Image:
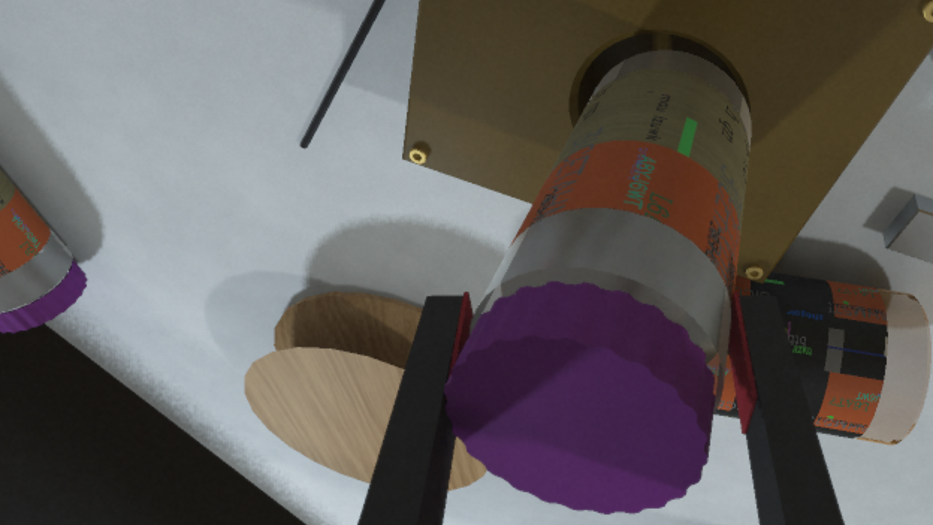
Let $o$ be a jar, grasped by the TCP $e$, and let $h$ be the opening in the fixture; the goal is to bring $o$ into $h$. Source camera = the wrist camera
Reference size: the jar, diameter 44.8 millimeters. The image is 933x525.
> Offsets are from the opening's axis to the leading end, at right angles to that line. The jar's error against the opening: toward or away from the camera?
Away

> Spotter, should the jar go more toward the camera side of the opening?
Yes

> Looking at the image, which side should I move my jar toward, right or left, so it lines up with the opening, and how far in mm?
Left, 3.5 mm

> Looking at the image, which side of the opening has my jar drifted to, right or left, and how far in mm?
Right, 3.5 mm

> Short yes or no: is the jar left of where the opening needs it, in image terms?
No

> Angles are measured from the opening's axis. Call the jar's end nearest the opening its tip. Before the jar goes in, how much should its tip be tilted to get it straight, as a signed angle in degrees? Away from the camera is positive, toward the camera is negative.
-5°

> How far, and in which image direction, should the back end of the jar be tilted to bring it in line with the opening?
3° to the right

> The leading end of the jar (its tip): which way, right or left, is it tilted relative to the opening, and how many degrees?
Right, 3°

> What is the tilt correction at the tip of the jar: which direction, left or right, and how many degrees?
Left, 3°
